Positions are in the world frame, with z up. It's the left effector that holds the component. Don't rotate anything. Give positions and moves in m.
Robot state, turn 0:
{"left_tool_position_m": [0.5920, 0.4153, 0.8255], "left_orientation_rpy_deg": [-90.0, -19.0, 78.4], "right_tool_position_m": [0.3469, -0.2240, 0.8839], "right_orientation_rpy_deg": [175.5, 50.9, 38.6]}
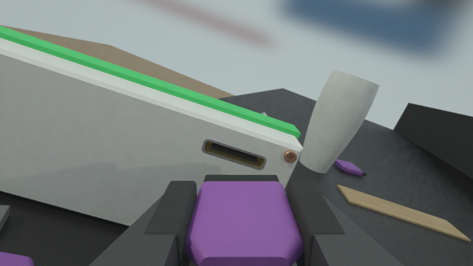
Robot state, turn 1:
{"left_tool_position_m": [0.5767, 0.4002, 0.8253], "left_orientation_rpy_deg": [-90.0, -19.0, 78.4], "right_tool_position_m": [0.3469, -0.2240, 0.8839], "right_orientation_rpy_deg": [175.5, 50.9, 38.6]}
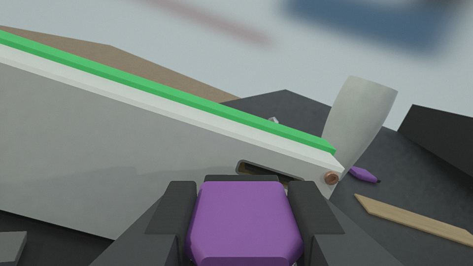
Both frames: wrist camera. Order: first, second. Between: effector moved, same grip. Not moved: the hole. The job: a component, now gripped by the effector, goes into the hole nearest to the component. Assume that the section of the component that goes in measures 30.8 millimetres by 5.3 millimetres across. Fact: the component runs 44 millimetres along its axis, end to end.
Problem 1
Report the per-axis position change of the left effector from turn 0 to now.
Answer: [-0.0153, -0.0151, -0.0002]
